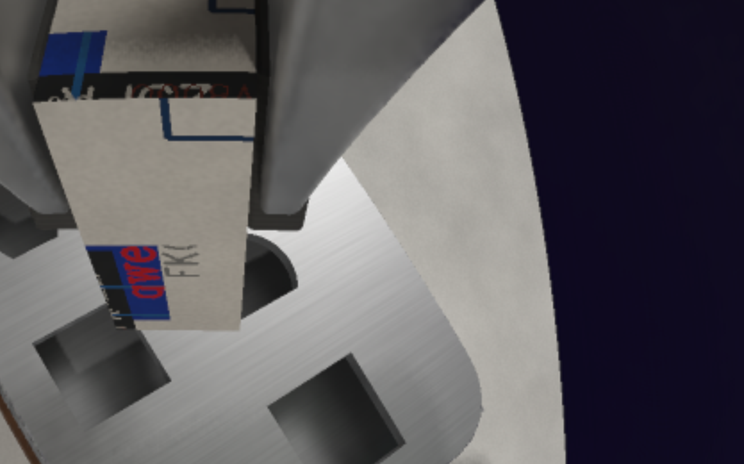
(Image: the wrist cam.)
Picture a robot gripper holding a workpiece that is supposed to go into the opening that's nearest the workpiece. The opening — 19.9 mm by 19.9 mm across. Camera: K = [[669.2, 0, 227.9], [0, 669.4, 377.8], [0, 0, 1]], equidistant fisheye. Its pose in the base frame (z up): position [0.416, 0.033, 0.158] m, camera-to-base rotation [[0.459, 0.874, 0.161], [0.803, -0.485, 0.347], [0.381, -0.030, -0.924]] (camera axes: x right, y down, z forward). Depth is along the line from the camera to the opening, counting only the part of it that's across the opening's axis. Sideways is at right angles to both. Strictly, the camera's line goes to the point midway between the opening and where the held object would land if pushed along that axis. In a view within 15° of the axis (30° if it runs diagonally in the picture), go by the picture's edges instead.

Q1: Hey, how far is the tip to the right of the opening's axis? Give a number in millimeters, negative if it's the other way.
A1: +4.9

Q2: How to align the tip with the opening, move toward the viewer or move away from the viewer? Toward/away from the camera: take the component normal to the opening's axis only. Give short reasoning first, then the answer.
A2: Tip at (180, 274), opening at (102, 362)
Gap along the axis ≈ 29.8 mm
Pushed straight in, it lands at (148, 328)
Its miss has a component of 51.4 px away from the viewer
Scale that way ≈ 4.93 px/mm
Offset = 51.4 / 4.93 = 10.4 mm
So: toward

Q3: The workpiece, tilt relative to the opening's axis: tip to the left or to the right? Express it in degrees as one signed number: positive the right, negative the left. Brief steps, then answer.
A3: Tip at (180, 274)
50 mm back along its center line: (152, 35)
If it were straight, that would be at (300, 83)
The difference has a component of 153.9 px to the left
At about 10.98 px/mm, that's 153.9 / 10.98 = 14.0 mm
Its tail end leans asin(14.0 / 50) = 16° that way, so its tip points to the right
So: +16

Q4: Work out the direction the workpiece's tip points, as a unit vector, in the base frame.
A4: [0.41, 0.17, -0.89]

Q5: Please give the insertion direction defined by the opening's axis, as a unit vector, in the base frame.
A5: [0.21, 0.00, -0.98]

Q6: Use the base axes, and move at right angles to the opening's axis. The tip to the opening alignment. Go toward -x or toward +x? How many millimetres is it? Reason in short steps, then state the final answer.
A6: Move to the right ≈ -4.9 mm, along [0.83, 0.54, 0.17]
Move away from the viewer ≈ -10.4 mm, along [-0.52, 0.84, -0.11]
x: -4.9 × 0.83 + -10.4 × -0.52 = 1.3 mm
So: +x, 1.3 mm

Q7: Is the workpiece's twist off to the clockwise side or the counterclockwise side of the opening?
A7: clockwise
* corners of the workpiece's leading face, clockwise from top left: (125, 223), (240, 224), (239, 331), (116, 329)
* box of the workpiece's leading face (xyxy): [116, 223, 240, 331]
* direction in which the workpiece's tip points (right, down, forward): [-0.01, 0.30, 0.95]
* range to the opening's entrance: 12.9 cm
